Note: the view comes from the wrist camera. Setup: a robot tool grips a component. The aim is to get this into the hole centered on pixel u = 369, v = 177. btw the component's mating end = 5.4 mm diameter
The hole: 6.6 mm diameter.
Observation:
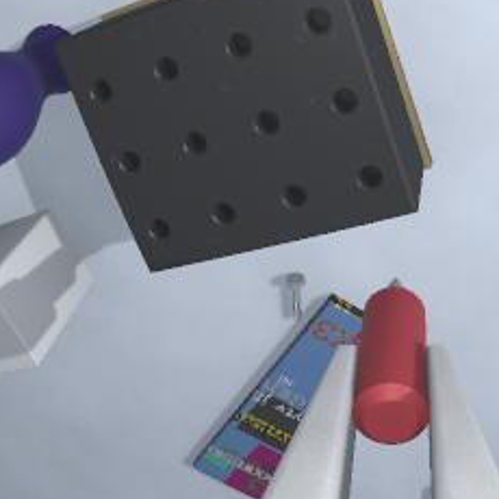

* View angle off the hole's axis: 24 degrees
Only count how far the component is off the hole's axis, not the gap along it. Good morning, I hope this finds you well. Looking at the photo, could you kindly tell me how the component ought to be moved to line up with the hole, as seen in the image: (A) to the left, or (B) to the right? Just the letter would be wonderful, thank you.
A
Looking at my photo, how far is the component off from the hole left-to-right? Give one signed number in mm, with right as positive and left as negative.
+12.2 mm
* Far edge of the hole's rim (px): [367, 188]
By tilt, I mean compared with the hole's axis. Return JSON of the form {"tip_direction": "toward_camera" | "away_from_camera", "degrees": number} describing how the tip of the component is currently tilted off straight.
{"tip_direction": "away_from_camera", "degrees": 6}
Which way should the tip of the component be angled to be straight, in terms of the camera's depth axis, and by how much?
Toward the camera, 6°
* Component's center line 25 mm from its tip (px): [393, 332]
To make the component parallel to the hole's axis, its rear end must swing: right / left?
Left
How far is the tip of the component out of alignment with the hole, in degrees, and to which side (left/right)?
3 degrees, left
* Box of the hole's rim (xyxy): [358, 166, 381, 188]
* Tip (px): [395, 279]
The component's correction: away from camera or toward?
Toward the camera.
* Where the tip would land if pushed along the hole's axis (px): [408, 205]
